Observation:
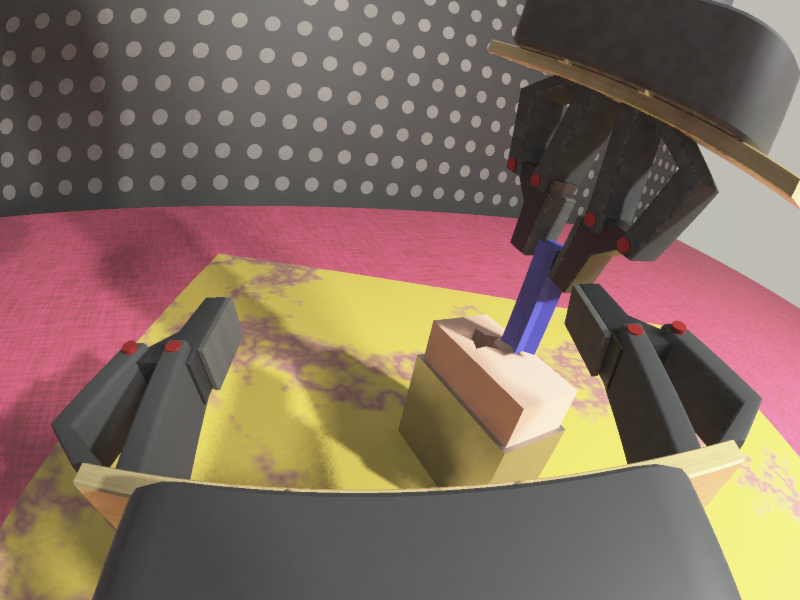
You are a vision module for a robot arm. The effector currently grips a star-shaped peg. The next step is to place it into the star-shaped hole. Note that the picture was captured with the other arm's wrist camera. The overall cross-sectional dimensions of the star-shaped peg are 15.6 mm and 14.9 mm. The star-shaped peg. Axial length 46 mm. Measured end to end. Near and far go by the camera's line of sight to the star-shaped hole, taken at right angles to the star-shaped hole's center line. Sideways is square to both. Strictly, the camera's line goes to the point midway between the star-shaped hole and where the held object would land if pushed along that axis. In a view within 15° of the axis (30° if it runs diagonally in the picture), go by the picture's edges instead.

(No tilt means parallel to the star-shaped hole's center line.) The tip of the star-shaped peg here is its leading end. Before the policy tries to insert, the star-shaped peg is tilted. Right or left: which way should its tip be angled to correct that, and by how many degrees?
Right, 3 degrees

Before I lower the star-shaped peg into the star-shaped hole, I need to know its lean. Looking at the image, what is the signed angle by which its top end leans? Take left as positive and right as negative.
-3°

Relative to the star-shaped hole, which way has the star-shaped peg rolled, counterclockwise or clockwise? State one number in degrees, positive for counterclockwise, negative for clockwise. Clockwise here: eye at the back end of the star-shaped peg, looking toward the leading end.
0

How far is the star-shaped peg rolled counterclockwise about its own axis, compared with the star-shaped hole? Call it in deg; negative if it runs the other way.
0

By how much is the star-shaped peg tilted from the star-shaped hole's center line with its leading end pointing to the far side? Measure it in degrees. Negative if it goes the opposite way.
1

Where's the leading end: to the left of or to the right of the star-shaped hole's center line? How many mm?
15.5 mm right

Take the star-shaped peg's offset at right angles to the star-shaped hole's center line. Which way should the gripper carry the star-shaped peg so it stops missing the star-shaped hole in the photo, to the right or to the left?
It should carry it to the left.
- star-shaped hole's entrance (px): (482, 339)
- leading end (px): (518, 345)
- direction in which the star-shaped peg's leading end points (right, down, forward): [-0.22, 0.86, 0.46]

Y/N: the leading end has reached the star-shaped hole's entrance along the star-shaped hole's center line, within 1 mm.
no
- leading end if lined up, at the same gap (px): (484, 332)
